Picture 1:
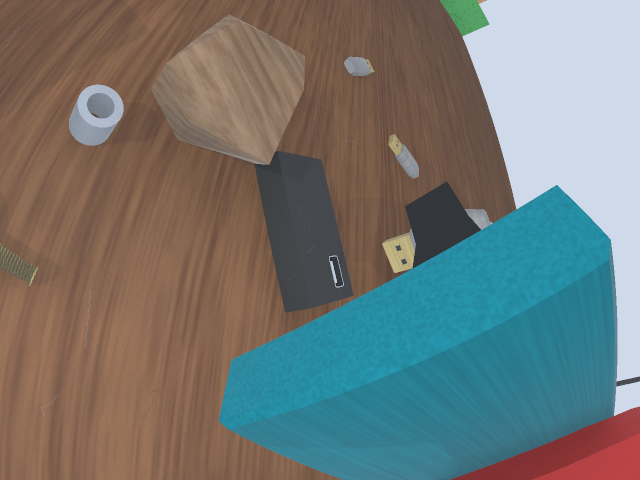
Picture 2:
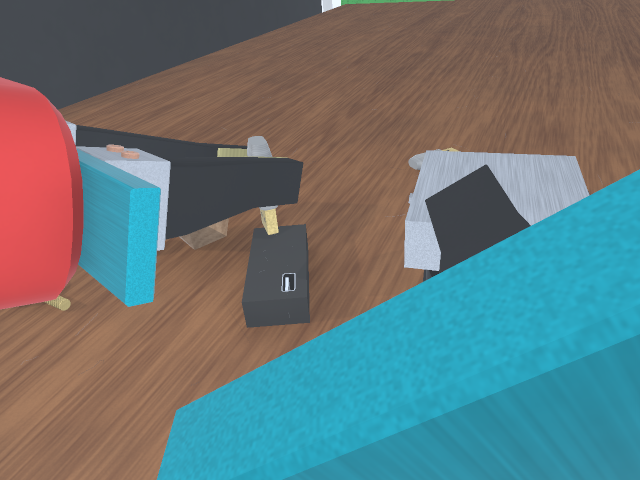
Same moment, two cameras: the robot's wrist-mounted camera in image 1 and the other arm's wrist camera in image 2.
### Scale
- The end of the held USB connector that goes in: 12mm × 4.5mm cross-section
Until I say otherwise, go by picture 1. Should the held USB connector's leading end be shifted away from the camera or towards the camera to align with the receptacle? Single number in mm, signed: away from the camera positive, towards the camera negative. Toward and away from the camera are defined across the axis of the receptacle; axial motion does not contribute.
4.6
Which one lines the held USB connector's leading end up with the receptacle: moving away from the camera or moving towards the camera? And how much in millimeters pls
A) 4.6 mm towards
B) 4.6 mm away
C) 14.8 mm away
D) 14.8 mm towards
B
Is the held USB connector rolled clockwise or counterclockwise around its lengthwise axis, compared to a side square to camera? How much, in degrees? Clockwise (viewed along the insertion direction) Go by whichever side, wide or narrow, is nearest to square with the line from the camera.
Counterclockwise, 14°
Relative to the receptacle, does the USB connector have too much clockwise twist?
No.
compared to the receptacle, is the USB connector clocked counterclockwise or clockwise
counterclockwise
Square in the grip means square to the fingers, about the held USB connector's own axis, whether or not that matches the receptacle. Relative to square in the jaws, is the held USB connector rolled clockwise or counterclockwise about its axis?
Clockwise
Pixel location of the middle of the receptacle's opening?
(336, 271)
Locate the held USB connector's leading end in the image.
(390, 256)
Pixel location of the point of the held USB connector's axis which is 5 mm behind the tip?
(401, 253)
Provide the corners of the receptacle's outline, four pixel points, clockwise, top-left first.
(329, 257), (336, 256), (343, 285), (336, 286)
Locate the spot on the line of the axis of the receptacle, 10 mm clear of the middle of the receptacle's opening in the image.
(355, 266)
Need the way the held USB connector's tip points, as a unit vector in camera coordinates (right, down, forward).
[-0.76, 0.27, 0.59]
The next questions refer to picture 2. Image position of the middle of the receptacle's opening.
(288, 282)
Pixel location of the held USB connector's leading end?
(270, 227)
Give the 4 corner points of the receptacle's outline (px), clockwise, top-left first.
(283, 274), (294, 273), (294, 290), (282, 291)
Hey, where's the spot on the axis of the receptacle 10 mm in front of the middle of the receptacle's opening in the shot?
(286, 264)
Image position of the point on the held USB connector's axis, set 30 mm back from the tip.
(260, 161)
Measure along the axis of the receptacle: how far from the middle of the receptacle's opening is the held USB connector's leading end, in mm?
29.1 mm
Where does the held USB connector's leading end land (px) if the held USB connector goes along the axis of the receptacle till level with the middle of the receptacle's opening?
(278, 282)
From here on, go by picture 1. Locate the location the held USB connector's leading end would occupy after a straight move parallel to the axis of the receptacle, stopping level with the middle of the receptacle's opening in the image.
(329, 272)
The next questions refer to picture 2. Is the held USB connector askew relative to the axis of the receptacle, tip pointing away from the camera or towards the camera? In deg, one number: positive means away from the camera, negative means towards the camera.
-1
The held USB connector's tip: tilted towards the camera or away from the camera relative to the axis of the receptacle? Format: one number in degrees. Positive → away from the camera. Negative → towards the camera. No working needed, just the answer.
-1
